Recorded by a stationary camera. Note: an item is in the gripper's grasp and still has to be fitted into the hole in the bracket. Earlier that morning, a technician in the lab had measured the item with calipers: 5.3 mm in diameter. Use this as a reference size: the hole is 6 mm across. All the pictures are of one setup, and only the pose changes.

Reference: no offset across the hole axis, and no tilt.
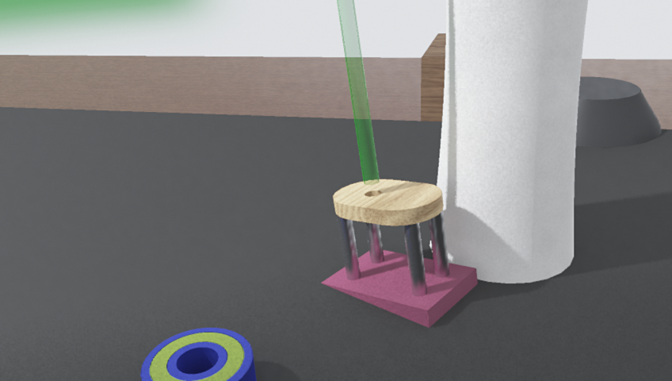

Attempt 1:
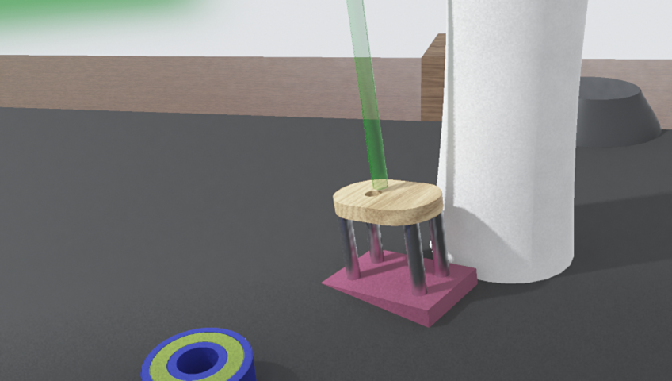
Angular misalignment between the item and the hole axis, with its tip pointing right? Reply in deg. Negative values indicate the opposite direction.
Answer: 0

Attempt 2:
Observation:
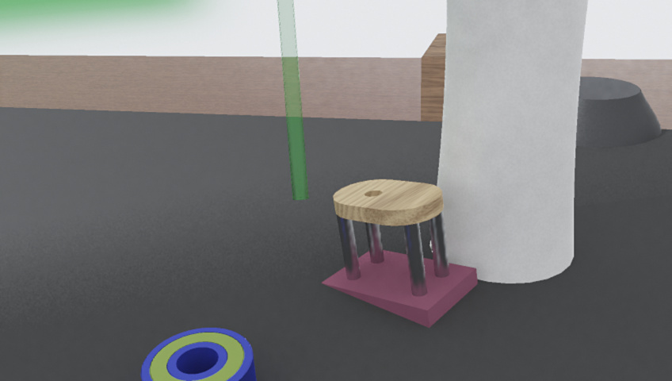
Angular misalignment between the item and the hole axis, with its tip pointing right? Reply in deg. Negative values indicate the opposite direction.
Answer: -5

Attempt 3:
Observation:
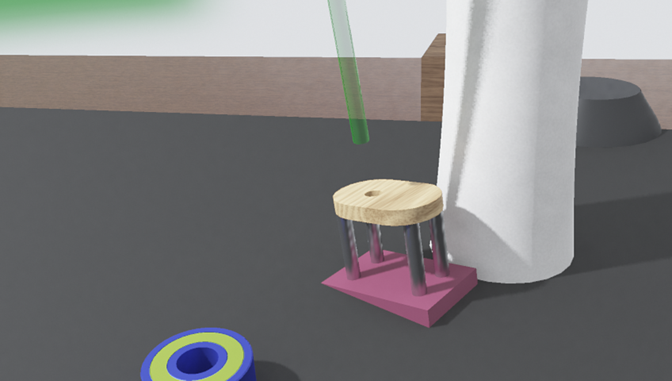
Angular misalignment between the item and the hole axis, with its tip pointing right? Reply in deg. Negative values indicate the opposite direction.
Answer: 2

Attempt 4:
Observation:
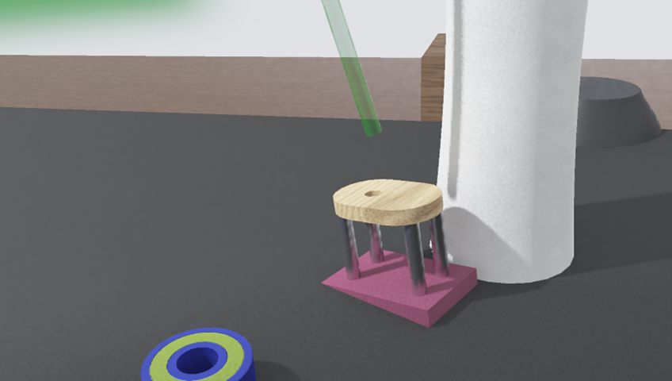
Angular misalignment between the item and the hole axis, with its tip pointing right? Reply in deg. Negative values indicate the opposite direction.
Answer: 10

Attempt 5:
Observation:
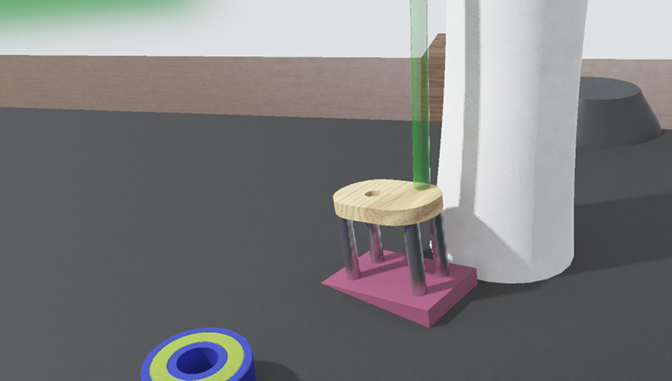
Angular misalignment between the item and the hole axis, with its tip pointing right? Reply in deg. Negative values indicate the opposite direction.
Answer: -5

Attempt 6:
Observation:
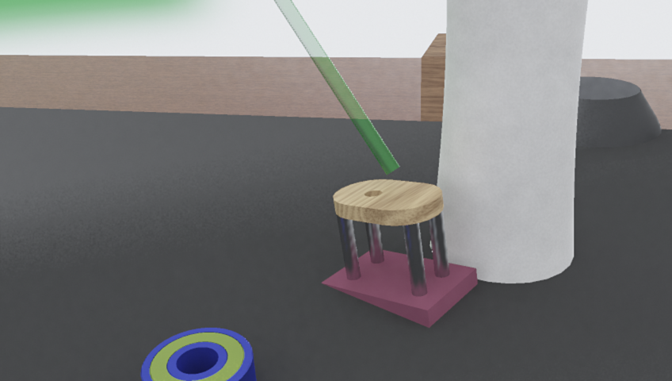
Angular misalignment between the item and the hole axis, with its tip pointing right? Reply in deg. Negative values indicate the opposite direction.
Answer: 25

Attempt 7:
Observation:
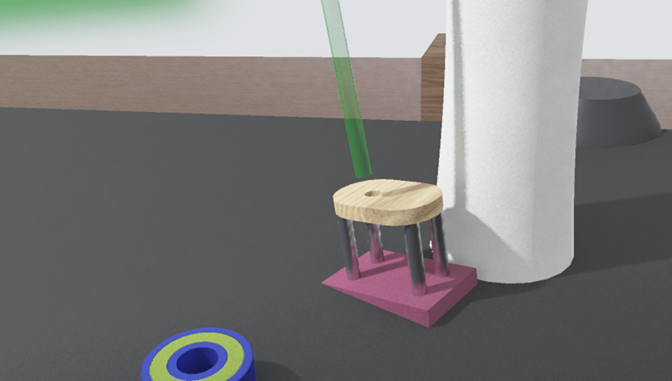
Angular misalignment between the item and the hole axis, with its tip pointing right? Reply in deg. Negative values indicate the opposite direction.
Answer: 2
